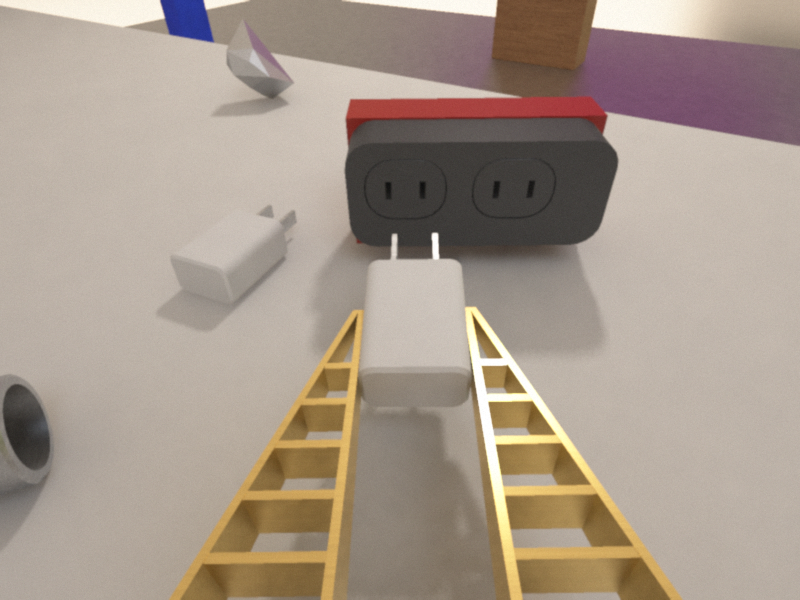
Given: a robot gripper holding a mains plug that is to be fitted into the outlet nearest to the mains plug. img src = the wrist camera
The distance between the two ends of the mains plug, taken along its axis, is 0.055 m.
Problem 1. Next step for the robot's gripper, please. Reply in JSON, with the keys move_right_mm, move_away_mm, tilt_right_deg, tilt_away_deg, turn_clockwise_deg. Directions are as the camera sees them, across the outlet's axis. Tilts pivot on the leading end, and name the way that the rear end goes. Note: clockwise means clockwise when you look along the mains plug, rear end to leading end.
{"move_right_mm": -2.9, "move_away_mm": -1.1, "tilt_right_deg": 1, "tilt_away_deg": -8, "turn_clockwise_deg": 1}
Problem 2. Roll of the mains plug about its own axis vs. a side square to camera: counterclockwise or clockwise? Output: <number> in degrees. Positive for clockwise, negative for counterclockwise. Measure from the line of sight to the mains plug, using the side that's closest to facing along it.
-1
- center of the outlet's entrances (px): [405, 190]
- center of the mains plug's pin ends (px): [414, 240]
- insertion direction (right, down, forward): [0.00, -0.65, 0.76]
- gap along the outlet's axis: 31.7 mm
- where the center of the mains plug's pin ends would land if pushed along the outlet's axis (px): [413, 193]
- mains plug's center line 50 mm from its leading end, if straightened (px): [418, 355]
